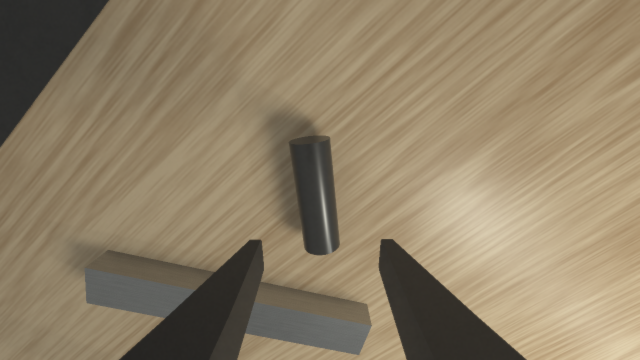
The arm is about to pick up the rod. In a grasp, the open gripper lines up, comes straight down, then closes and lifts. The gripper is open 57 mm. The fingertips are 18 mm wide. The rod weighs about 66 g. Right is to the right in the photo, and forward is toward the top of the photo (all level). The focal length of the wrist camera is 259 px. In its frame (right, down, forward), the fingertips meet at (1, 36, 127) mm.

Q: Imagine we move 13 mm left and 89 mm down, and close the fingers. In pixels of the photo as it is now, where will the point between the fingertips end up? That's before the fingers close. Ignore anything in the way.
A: (304, 187)

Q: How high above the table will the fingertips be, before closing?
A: 15 mm

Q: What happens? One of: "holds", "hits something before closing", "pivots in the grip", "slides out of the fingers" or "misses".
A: holds

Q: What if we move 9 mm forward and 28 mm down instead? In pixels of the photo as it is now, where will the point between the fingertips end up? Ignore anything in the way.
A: (321, 210)

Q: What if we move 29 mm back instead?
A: (321, 300)

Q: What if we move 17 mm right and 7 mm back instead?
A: (355, 265)

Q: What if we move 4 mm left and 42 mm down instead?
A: (315, 214)
